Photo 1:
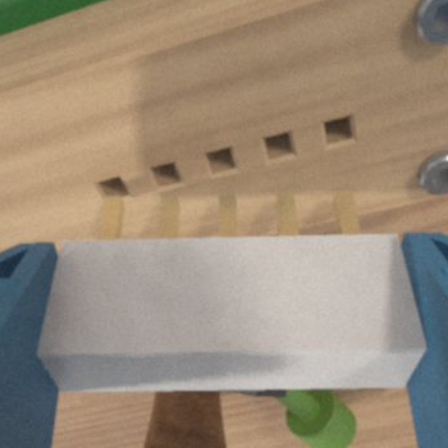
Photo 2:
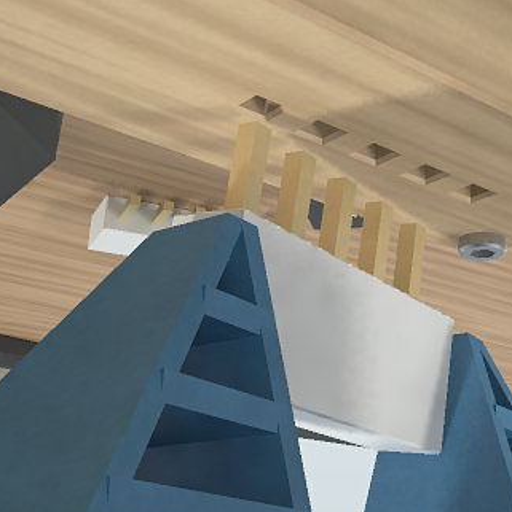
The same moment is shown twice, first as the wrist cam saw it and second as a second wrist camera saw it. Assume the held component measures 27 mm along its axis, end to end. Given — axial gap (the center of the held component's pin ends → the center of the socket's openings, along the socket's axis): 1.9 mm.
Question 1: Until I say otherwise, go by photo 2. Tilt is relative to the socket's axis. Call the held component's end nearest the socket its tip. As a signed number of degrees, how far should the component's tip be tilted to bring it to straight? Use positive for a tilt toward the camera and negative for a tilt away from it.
-4°
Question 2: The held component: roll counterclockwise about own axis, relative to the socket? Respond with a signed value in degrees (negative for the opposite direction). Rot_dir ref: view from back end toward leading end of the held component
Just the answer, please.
-15
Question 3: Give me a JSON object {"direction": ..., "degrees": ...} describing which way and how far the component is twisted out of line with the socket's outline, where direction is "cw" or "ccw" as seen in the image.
{"direction": "cw", "degrees": 15}
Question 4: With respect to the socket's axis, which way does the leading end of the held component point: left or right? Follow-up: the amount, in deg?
Right, 7 degrees
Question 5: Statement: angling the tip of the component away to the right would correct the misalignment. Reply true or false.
false
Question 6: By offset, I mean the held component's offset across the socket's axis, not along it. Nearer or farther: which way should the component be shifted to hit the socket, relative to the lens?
Nearer
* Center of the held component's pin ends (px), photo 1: (227, 200)
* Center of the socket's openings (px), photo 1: (221, 163)
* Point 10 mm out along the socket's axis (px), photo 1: (221, 209)
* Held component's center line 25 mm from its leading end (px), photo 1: (230, 357)
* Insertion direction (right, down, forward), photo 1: [0.00, -0.74, 0.68]
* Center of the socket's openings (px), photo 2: (374, 154)
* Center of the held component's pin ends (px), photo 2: (342, 181)
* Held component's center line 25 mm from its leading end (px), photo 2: (311, 402)
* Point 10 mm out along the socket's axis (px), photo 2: (374, 238)
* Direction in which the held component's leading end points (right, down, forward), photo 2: [0.13, -0.93, 0.34]
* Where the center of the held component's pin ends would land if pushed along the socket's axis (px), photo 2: (342, 166)
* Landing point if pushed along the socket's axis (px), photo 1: (227, 192)
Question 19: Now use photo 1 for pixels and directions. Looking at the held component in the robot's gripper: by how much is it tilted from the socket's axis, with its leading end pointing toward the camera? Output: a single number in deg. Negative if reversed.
7
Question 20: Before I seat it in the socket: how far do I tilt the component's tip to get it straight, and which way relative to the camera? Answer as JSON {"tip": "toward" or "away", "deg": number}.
{"tip": "away", "deg": 7}
